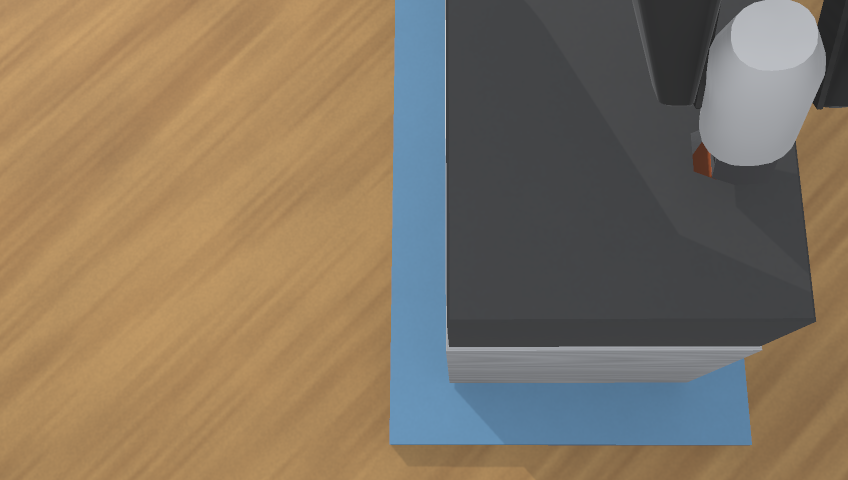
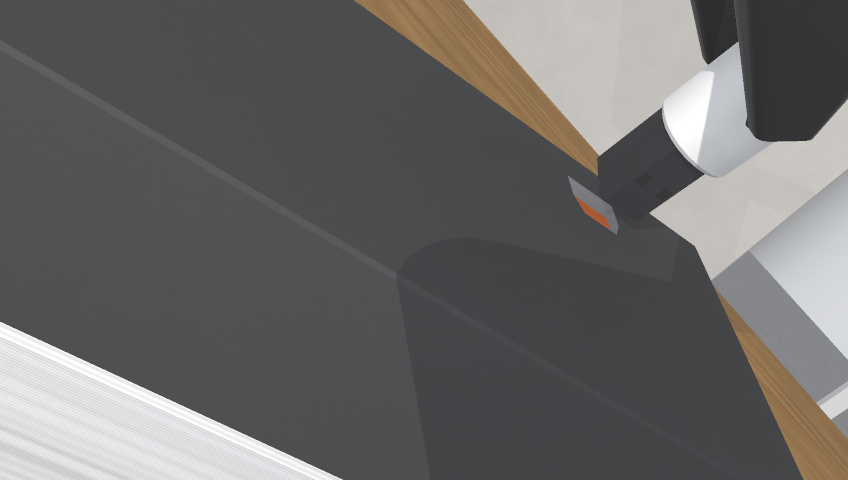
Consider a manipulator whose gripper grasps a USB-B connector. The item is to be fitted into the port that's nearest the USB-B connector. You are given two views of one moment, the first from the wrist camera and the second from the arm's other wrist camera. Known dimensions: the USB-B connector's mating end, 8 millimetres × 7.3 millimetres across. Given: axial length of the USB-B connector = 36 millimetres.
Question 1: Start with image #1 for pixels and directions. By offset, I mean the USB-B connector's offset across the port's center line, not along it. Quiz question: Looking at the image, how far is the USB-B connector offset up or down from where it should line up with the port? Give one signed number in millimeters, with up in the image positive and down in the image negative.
-1.9 mm

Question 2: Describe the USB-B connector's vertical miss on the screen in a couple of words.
Too far down

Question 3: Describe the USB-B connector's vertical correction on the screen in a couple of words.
Move it up

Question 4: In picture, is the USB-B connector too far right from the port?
Yes

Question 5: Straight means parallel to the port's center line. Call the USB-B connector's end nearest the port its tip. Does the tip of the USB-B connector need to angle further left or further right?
Further left

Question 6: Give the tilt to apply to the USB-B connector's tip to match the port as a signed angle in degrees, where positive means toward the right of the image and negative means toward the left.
-11°
